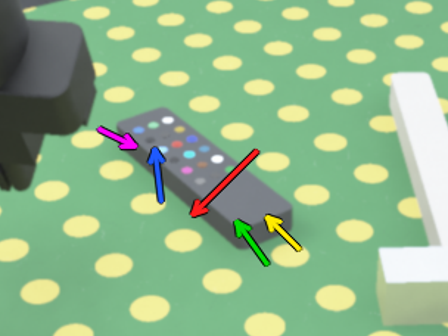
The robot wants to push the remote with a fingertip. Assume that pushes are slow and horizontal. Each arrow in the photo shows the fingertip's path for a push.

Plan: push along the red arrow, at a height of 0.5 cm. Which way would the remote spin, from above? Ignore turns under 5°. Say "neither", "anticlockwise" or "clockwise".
clockwise
